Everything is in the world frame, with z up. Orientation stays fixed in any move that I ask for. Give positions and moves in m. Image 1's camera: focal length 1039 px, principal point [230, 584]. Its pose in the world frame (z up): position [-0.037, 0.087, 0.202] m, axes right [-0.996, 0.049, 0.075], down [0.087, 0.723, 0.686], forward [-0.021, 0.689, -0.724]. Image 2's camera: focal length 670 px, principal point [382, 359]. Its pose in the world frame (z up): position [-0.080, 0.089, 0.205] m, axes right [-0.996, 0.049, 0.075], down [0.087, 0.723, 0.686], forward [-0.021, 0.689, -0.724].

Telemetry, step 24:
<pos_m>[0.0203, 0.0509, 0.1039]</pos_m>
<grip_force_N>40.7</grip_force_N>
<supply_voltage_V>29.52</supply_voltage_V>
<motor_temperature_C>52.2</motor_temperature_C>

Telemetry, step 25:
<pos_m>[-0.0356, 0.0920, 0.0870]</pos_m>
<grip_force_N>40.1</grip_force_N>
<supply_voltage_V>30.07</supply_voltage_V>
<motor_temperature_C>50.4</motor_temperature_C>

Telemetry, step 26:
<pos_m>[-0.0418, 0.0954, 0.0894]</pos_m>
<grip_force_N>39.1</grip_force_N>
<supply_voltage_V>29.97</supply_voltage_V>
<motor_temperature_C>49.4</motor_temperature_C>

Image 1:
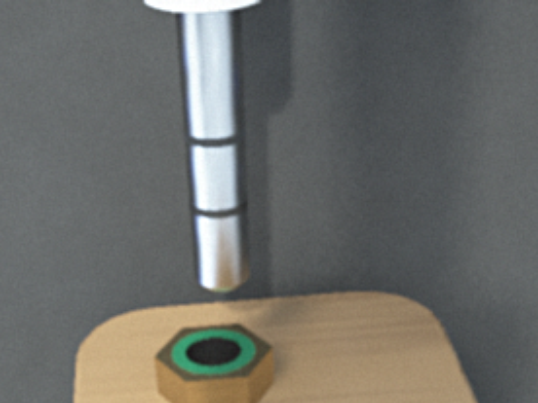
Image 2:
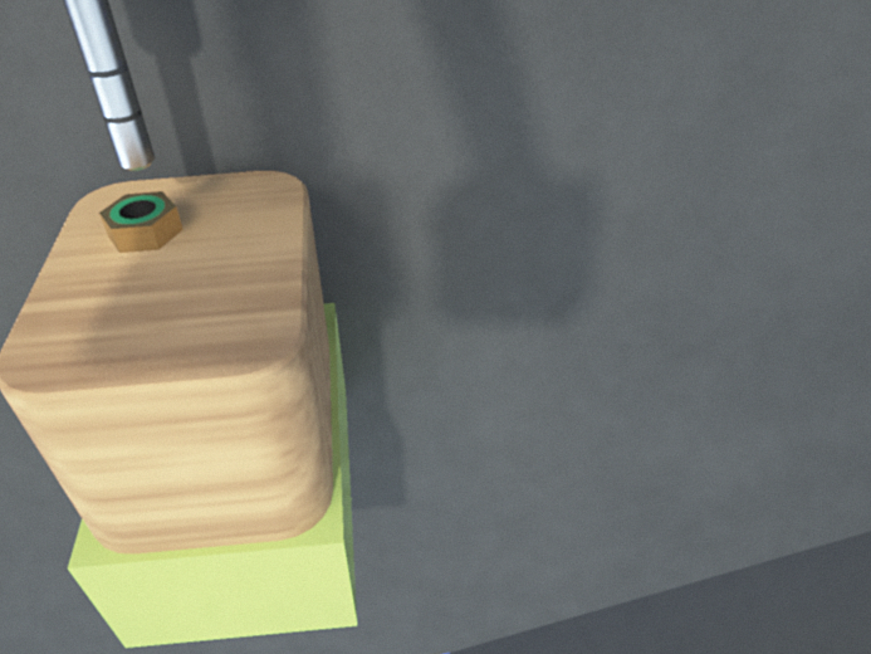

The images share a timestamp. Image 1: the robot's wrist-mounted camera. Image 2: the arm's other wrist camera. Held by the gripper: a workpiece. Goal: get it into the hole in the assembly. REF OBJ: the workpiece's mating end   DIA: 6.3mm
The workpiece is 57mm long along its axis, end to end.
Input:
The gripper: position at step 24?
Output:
[0.0203, 0.0509, 0.1039]

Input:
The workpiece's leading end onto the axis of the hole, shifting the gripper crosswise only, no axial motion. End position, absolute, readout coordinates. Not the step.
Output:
[-0.0401, 0.0954, 0.0925]

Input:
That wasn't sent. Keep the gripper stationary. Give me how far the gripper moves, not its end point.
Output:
[0.0000, 0.0000, 0.0000]
